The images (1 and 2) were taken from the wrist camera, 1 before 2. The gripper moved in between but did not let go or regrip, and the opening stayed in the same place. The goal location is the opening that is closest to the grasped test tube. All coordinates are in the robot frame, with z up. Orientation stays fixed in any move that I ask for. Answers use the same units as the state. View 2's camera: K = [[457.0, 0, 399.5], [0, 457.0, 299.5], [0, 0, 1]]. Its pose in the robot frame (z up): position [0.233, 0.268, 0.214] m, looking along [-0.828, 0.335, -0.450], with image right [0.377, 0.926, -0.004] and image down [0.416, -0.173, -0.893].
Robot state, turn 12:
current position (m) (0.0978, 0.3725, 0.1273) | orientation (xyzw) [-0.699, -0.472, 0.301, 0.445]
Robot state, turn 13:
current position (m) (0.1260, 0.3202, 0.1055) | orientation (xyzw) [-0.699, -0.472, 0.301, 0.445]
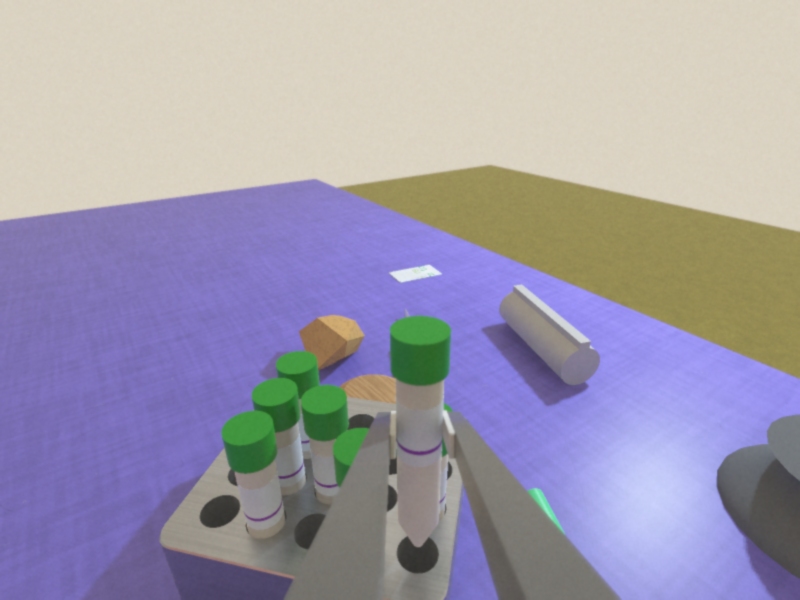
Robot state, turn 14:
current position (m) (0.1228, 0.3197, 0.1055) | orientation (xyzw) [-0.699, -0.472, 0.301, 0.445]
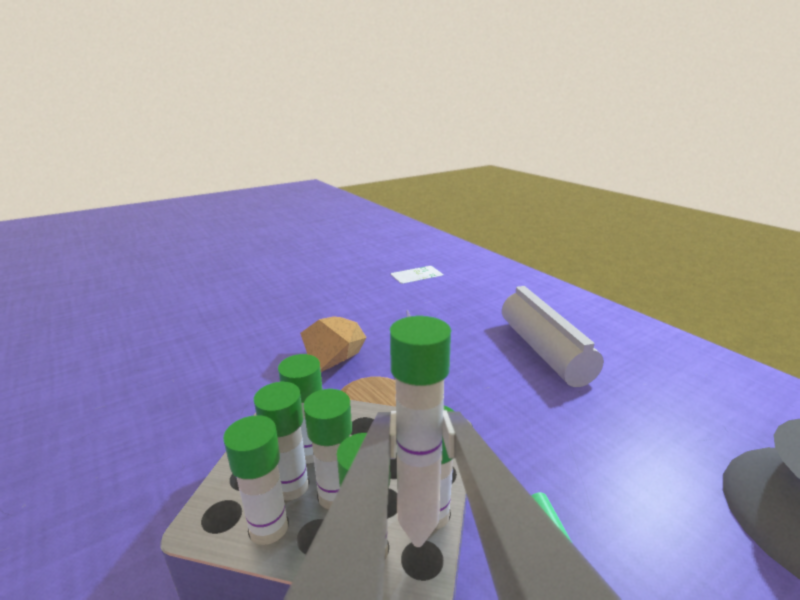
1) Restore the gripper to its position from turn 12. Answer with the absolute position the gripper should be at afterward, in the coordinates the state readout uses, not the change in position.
(0.0978, 0.3725, 0.1273)
